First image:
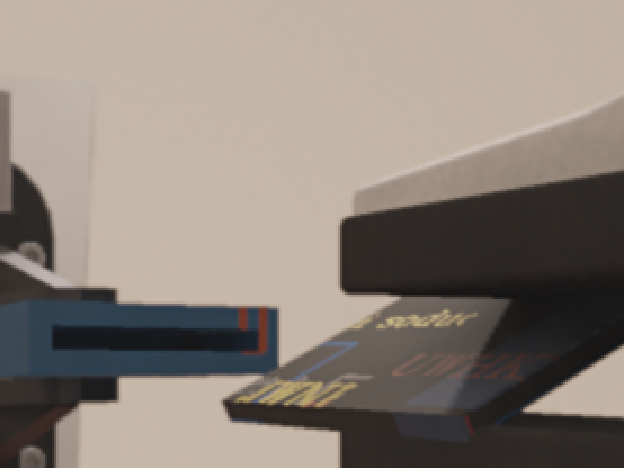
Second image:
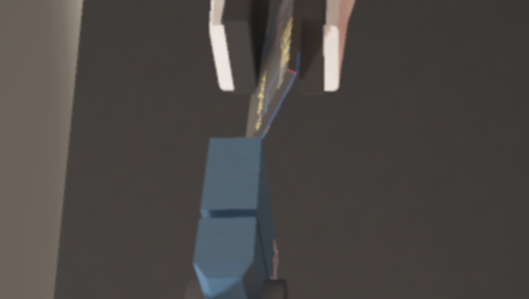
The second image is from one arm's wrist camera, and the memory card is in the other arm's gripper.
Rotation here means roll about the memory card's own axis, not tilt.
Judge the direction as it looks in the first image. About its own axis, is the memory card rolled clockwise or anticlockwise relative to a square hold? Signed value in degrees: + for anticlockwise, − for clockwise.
26
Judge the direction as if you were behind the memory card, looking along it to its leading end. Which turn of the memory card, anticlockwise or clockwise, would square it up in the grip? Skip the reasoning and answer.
Clockwise
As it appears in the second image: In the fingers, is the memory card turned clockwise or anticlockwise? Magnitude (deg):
Clockwise, 26°
